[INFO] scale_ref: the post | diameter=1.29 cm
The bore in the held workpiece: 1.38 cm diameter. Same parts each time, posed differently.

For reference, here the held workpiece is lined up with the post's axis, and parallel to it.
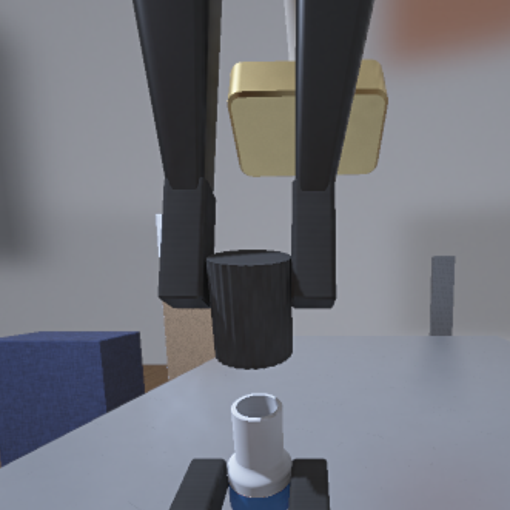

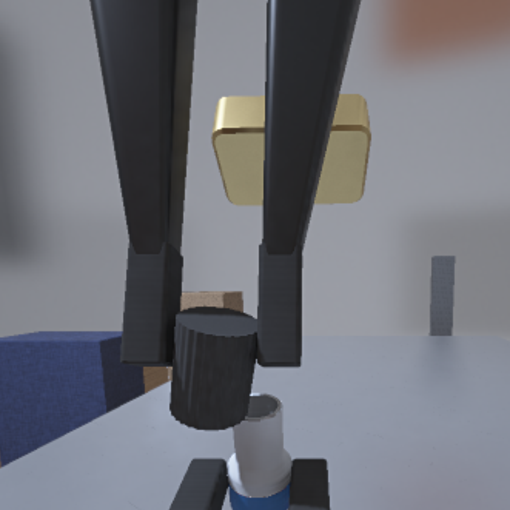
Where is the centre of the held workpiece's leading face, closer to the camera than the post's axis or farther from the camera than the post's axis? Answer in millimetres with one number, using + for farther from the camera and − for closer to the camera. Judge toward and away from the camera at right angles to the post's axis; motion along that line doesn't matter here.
-2.0

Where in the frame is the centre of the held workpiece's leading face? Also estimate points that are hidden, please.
(209, 408)

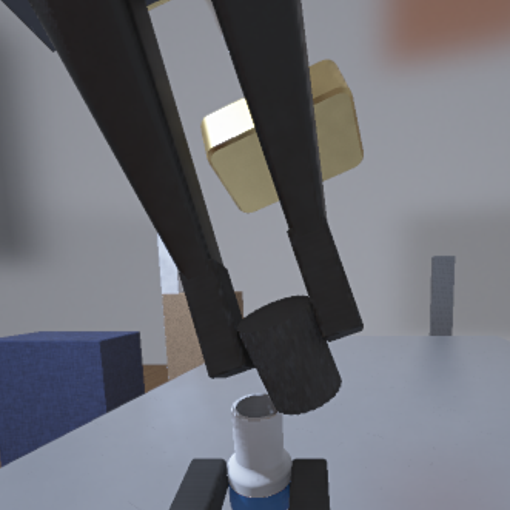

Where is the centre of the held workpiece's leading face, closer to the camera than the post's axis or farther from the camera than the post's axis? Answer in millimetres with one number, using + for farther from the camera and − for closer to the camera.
+0.4

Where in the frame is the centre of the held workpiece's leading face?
(307, 391)

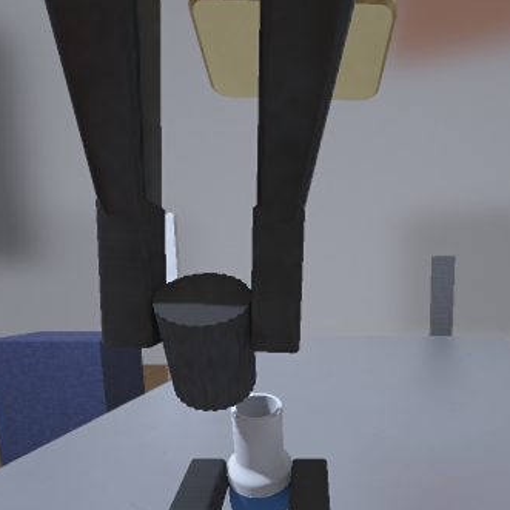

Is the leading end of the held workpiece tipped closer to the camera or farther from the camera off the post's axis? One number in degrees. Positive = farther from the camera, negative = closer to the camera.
+17

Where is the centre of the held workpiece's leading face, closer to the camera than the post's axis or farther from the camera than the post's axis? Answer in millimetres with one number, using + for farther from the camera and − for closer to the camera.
-4.5

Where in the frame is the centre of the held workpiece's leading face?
(215, 380)

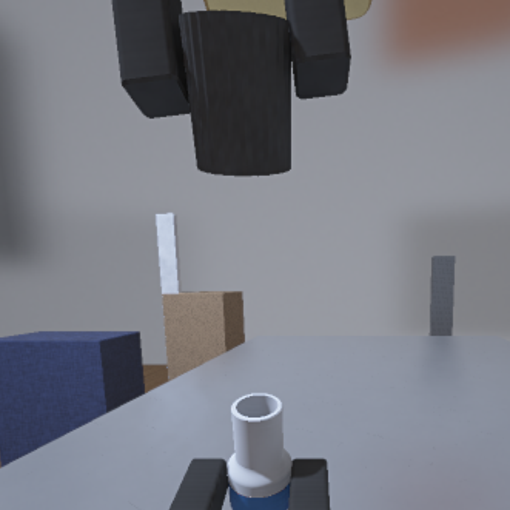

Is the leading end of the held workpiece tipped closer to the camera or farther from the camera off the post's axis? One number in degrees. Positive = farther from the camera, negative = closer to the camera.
+10

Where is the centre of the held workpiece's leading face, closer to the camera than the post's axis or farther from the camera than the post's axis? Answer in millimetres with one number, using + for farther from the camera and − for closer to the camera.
-0.1

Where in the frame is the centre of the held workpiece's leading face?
(244, 168)

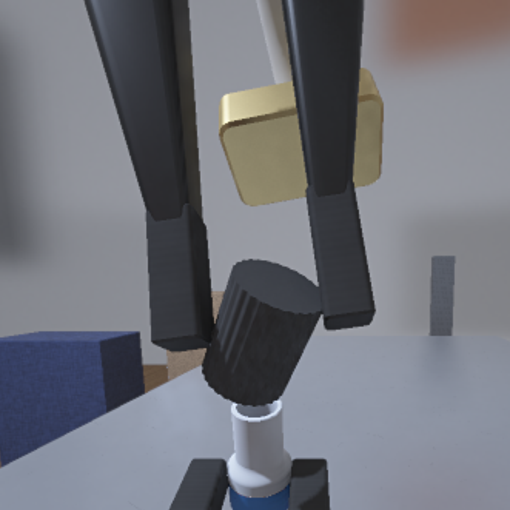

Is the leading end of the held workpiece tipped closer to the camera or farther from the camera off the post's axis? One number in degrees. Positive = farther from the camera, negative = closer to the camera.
+14

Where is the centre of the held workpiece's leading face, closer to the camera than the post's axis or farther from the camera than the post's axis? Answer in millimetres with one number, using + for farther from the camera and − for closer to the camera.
-10.5

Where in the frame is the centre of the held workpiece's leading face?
(244, 374)
